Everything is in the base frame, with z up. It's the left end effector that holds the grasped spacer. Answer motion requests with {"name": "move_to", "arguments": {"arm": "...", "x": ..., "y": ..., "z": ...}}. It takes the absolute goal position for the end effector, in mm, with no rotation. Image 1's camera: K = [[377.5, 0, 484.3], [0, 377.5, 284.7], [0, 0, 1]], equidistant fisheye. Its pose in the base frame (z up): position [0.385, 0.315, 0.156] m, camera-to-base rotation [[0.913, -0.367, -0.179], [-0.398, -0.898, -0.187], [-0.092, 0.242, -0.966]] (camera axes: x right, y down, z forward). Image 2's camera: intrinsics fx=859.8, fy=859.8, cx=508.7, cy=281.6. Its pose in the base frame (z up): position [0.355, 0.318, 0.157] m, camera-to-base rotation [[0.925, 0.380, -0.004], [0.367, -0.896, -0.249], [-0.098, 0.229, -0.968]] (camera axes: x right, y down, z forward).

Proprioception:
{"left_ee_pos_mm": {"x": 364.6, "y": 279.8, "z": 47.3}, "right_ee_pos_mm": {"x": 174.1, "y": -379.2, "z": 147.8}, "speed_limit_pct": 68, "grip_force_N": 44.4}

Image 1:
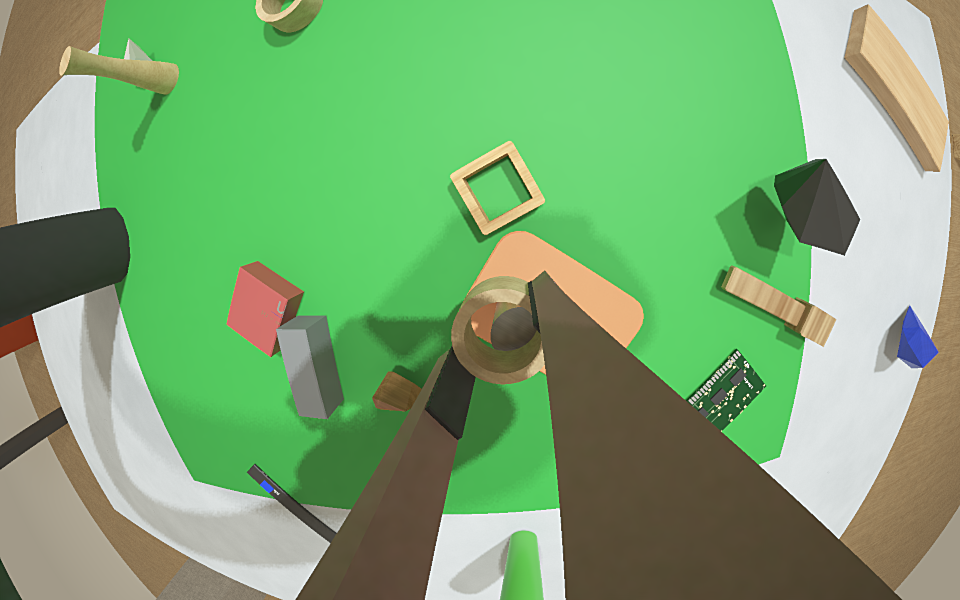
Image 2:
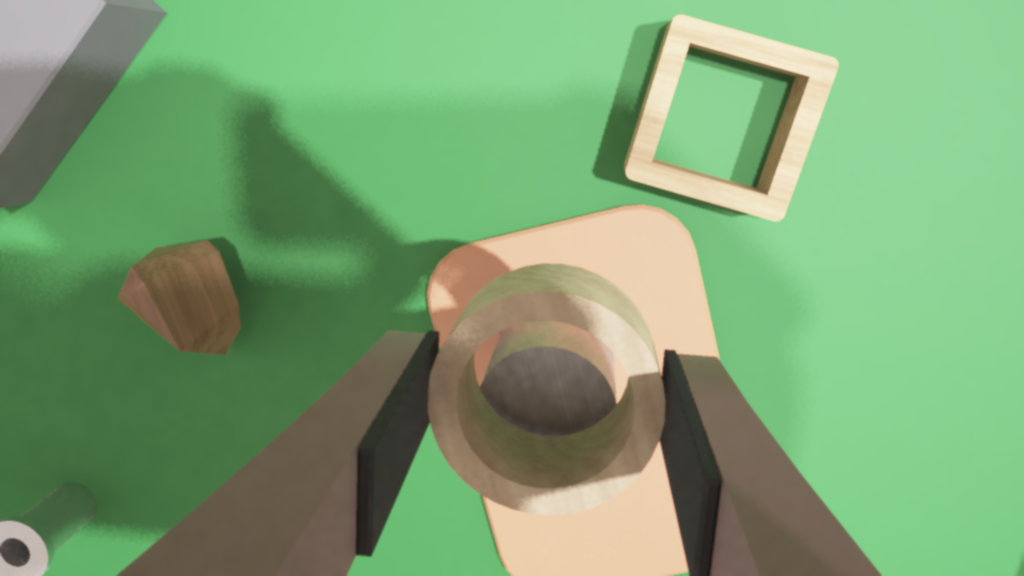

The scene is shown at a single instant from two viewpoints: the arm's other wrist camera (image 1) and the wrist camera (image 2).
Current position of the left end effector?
{"x": 364.6, "y": 279.8, "z": 47.3}
